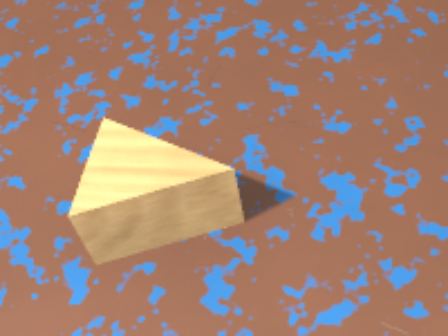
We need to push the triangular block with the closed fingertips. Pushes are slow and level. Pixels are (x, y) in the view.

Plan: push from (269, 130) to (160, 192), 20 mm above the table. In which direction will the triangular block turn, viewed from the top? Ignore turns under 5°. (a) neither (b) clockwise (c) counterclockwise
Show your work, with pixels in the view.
In the view, it goes mostly left.
The center of mass is at (143, 192). Projected to the push's height, it's at (141, 188).
The push's line passes below the center of mass.
Pushing left, below the center of mass, turns it clockwise.
Answer: b
